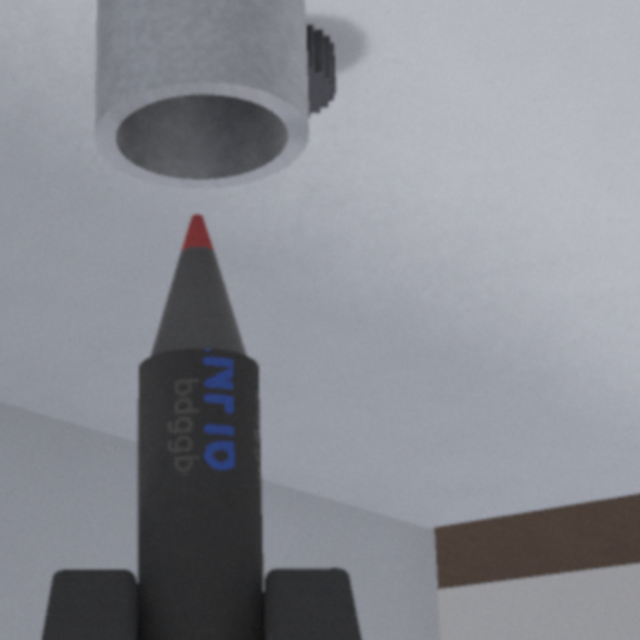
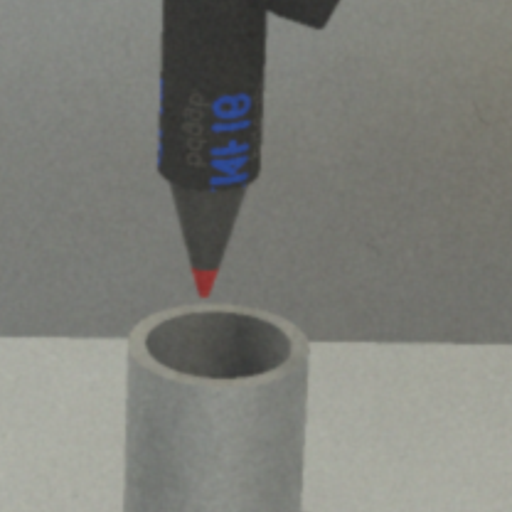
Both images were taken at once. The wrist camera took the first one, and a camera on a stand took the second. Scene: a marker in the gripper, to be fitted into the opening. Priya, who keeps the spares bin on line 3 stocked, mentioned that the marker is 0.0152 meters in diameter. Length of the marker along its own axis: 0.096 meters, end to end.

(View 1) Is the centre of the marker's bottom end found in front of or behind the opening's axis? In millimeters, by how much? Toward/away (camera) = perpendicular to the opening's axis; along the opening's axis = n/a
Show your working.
View 1: leading end at (197, 216), opening at (201, 139)
View 2: leading end at (204, 295), opening at (218, 344)
Let g be the gap along the axis, d the offset away from view 1's camera, and s the offset to the right in view 1
s ≈ -0.7 mm
In view 1 it looks 9.7 mm out along the axis: 0.88 g + 0.48 d = 9.7
In view 2 it looks 7.3 mm out along the axis: 0.89 g - 0.36 d - 0.28 s = 7.3
Solving: g = 9.3 mm, d = 3.2 mm
Answer: 3.2 mm behind

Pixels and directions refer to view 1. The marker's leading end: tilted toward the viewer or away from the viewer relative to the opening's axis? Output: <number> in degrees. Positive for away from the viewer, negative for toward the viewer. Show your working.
If it were straight, the marker would be seen about 64° from end-on
It's seen about 64° from end-on
Its tail end leans 64 - 64 = 0°
Answer: 0

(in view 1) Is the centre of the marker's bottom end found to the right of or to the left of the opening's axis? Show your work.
Leading end at (197, 216), opening at (201, 139)
Gap along the axis ≈ 9.3 mm
Pushed straight in, it lands at (196, 151)
Its miss has a component of 5.1 px to the left
Scale that way ≈ 7.67 px/mm
Offset = 5.1 / 7.67 = 0.7 mm
Answer: Left

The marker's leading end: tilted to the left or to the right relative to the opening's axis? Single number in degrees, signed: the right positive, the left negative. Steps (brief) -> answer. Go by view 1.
Leading end at (197, 216)
50 mm back along its center line: (200, 600)
If it were straight, that would be at (200, 600)
The difference has a component of 0.5 px to the right
At about 8.4 px/mm, that's 0.5 / 8.4 = 0.1 mm
Its tail end leans asin(0.1 / 50) = 0° that way
Answer: 0

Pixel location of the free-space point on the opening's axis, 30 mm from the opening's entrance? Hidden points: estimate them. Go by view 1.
(203, 358)

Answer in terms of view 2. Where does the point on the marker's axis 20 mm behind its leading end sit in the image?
(208, 174)

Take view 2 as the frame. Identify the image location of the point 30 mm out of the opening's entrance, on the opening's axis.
(226, 165)

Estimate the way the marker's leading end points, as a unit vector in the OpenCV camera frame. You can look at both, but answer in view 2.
[-0.05, 0.89, 0.46]

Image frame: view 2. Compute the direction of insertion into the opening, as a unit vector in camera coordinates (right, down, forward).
[-0.04, 0.89, 0.46]

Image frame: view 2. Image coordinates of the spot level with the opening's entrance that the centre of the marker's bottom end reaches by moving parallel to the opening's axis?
(201, 350)

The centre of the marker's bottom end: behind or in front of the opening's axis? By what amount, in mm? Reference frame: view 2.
2.2 mm in front
